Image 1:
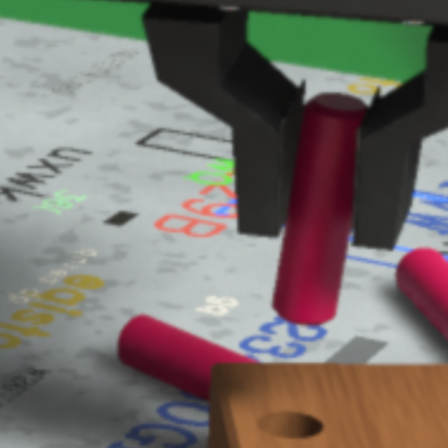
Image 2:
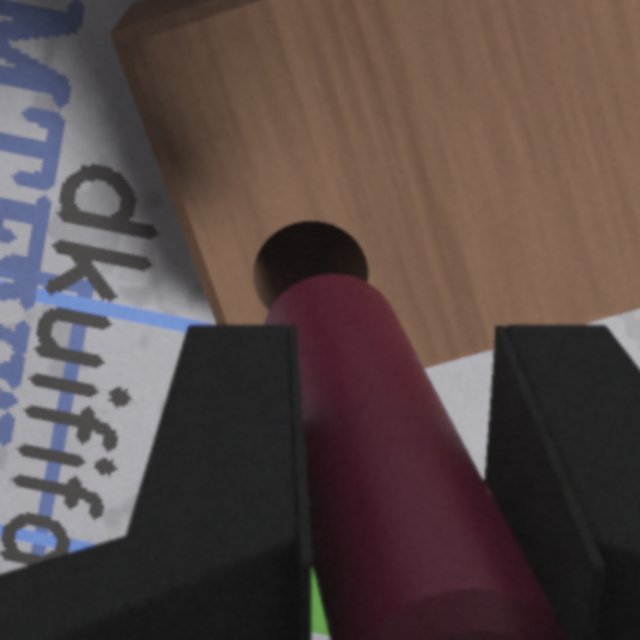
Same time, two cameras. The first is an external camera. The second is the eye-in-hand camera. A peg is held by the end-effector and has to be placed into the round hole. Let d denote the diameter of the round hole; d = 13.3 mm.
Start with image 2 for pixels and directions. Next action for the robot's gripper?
Swing the peg's back end 6 degrees left, pivoting on its tip. Shift the peg 0.9 mm left and 3.6 mm away from the camera. Then guide it straight in.
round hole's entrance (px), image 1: (290, 425)
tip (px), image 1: (302, 315)
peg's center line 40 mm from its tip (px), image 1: (334, 130)
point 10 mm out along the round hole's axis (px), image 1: (293, 380)
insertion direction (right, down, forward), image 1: [0.04, 0.93, 0.37]
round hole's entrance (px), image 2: (310, 274)
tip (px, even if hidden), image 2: (327, 331)
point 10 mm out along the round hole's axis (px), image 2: (315, 311)
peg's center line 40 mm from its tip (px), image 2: (438, 627)
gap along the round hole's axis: 22.6 mm
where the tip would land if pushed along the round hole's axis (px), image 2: (314, 244)
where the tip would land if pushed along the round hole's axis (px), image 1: (296, 418)
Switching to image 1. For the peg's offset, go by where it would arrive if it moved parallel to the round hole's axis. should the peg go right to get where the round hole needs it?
no
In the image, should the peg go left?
Yes
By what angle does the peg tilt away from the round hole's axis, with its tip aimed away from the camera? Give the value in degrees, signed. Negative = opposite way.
1
